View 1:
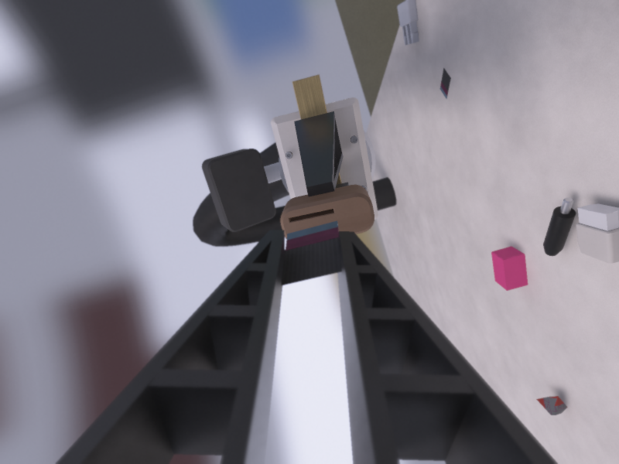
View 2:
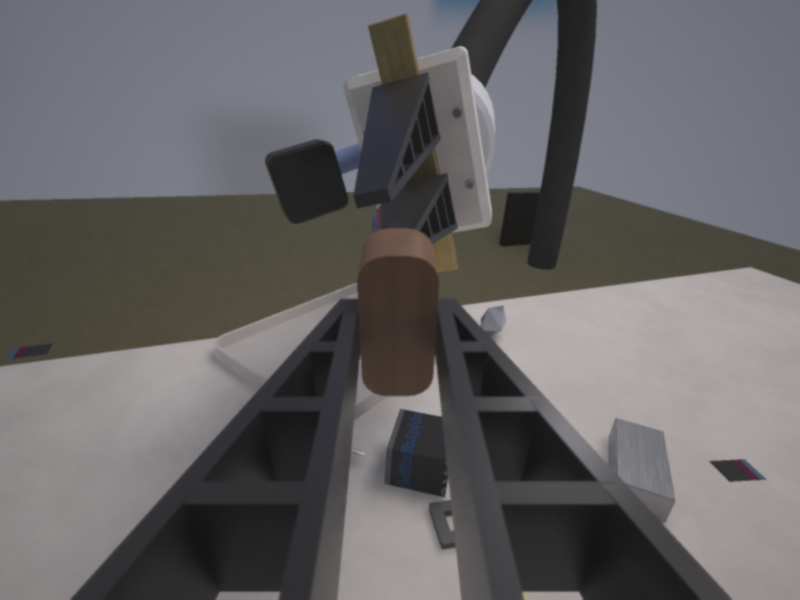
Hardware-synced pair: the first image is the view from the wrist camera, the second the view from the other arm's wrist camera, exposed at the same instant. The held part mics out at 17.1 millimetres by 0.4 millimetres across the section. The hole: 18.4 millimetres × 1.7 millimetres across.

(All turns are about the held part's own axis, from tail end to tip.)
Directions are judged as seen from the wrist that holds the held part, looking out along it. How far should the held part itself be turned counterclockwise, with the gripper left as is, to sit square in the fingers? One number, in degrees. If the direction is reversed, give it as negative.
-18
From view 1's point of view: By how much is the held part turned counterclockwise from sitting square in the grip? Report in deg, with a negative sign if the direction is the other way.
18
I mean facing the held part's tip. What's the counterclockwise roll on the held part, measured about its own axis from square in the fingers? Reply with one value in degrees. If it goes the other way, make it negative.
-18
